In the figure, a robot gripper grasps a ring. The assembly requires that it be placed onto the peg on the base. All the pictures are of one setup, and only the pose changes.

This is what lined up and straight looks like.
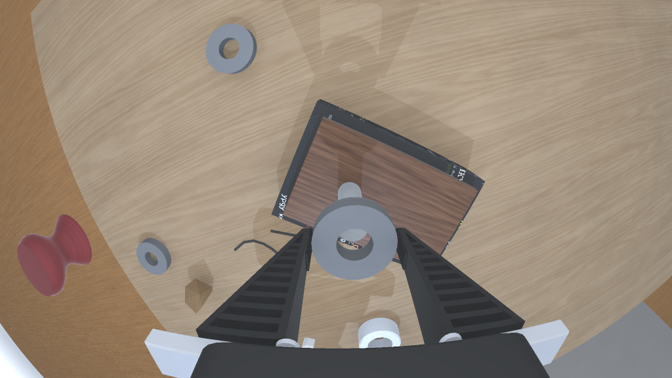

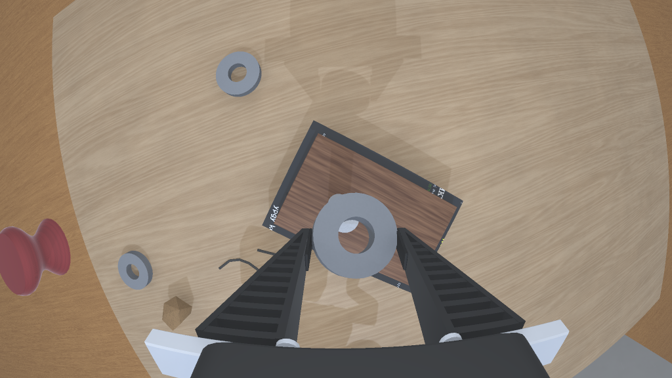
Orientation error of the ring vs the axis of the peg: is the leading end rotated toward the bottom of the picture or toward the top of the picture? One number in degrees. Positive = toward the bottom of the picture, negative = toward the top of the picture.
20
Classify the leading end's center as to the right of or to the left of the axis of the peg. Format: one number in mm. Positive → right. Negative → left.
1.5
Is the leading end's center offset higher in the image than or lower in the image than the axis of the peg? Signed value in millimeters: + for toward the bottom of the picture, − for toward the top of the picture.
4.5

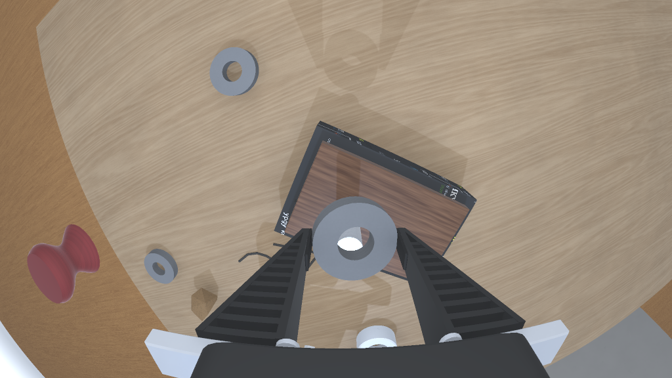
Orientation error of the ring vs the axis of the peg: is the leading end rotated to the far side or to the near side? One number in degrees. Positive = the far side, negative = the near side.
3
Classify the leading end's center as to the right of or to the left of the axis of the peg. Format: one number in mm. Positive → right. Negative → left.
2.0
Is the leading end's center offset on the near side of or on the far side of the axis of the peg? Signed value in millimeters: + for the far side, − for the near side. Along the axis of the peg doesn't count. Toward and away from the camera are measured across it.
-14.8

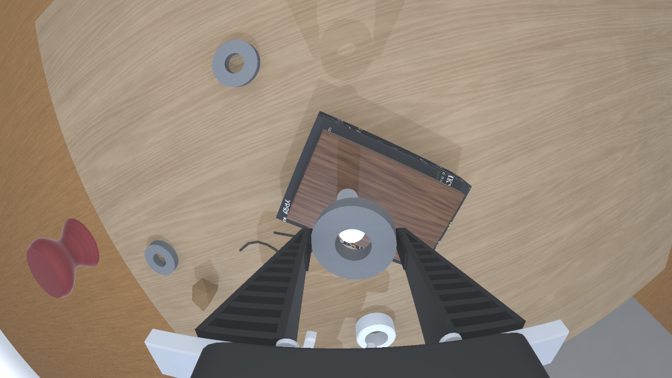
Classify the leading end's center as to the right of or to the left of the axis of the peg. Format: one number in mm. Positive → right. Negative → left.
1.4
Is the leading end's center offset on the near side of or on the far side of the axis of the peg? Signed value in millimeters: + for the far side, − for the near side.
-9.8

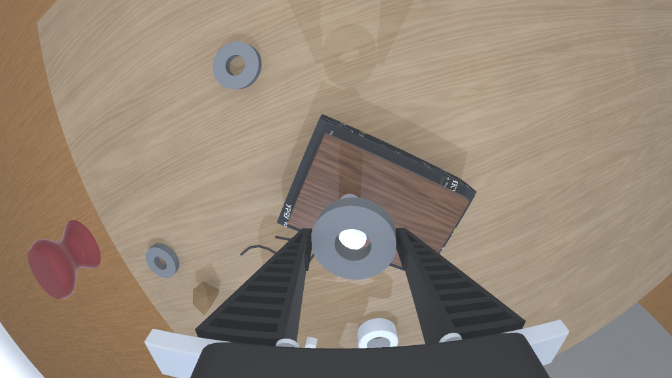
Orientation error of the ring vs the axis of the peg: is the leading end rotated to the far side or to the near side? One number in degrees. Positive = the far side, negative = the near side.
0
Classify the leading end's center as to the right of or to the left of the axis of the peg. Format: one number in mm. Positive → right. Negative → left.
1.3
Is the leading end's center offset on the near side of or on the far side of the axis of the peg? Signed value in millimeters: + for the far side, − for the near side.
-11.2

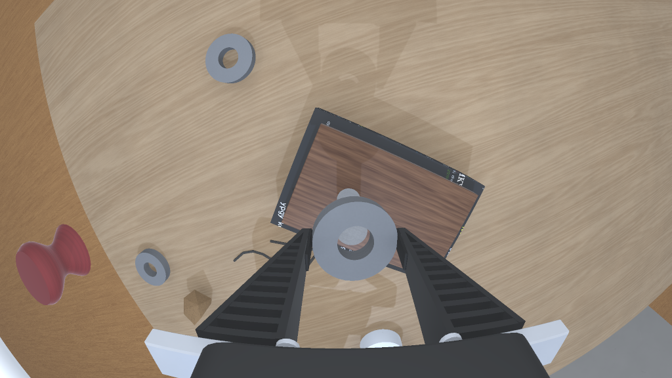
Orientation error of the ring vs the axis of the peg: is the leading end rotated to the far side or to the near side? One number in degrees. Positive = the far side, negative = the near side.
2
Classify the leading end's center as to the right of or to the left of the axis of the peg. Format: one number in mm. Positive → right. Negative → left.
0.2
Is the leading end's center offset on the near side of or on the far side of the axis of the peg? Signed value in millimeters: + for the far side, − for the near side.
0.0

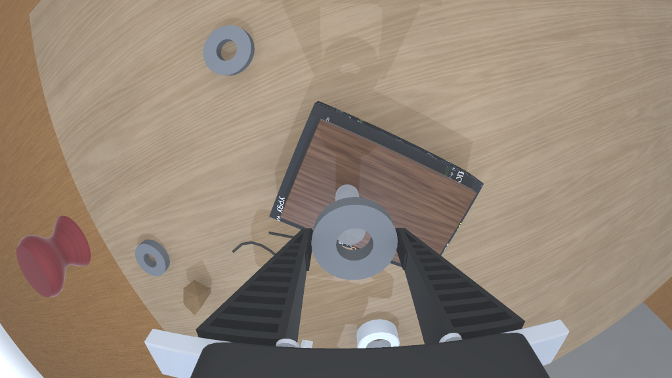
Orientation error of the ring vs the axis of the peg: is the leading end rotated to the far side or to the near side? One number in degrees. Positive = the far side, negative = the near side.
1
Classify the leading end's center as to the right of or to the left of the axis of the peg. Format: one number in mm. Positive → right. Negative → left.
1.5
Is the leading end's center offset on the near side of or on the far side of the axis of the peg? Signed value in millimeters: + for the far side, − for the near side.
-0.9

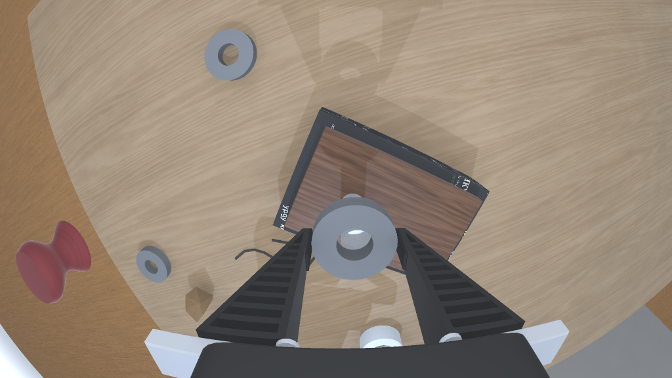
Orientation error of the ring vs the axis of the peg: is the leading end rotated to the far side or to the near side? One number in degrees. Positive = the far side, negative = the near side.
0
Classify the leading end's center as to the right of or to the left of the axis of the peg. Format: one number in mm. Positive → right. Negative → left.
-1.0
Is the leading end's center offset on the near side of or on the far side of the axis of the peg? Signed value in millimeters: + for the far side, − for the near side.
-5.2
